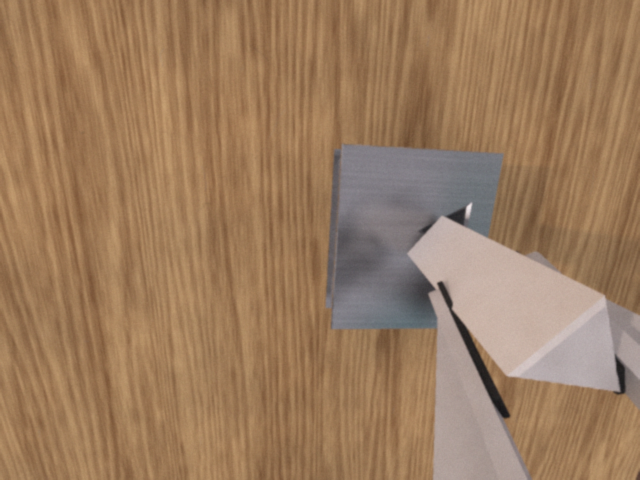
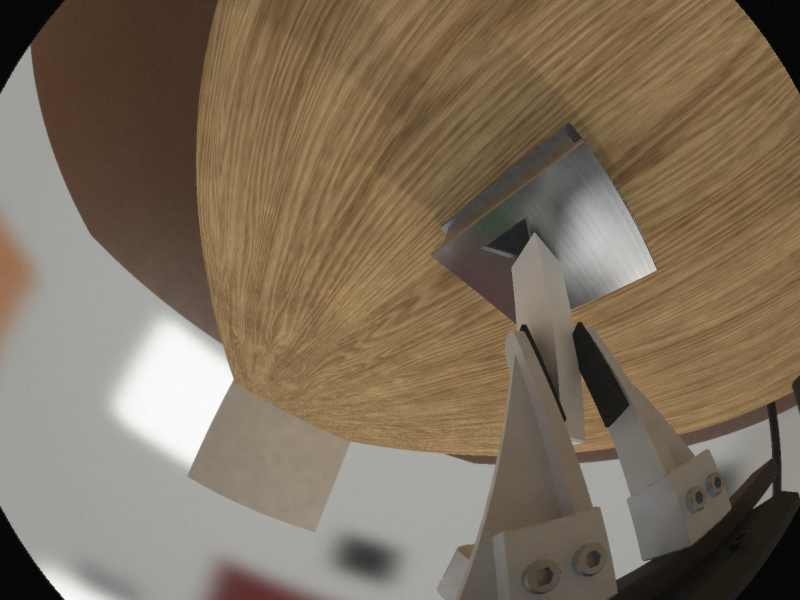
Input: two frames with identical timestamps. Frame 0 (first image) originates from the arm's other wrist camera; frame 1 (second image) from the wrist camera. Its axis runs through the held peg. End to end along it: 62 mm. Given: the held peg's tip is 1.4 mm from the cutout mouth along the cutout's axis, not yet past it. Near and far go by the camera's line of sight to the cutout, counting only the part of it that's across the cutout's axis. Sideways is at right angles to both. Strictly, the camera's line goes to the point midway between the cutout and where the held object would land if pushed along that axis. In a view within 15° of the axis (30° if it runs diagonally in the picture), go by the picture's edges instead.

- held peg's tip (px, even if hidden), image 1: (434, 243)
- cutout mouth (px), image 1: (450, 232)
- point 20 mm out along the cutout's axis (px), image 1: (487, 245)
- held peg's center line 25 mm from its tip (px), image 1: (465, 268)
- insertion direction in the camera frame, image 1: [-0.09, -0.23, 0.97]
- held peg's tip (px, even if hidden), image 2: (535, 253)
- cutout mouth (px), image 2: (514, 244)
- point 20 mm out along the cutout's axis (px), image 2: (512, 286)
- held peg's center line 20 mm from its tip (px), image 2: (543, 300)
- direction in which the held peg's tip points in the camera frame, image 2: [0.17, -0.81, 0.57]
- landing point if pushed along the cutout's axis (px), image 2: (534, 251)
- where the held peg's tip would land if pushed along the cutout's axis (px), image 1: (432, 242)
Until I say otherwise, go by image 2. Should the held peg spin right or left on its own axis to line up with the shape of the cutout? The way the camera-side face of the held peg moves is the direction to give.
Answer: right
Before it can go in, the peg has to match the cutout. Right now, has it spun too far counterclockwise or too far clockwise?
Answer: counterclockwise
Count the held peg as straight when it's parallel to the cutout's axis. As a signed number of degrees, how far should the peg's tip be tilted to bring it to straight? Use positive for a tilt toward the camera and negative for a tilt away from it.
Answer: -4°
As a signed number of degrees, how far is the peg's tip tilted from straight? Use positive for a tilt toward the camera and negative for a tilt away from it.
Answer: +4°
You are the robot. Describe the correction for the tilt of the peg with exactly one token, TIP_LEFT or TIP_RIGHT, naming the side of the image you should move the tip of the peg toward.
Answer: TIP_RIGHT
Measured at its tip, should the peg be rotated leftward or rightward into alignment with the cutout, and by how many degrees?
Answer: Rightward, 7°
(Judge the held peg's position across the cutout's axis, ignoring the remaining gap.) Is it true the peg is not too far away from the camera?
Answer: No
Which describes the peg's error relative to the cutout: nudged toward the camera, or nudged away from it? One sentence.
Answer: It's nudged away from the camera.
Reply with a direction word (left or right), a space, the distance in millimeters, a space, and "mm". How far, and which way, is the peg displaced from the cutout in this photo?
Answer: right 7.3 mm
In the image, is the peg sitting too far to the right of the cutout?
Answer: Yes
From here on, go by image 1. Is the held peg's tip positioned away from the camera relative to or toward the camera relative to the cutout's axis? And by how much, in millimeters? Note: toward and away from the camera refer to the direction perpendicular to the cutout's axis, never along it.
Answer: 4.8 mm toward
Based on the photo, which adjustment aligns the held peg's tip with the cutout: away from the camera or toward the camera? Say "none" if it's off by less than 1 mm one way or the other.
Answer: away
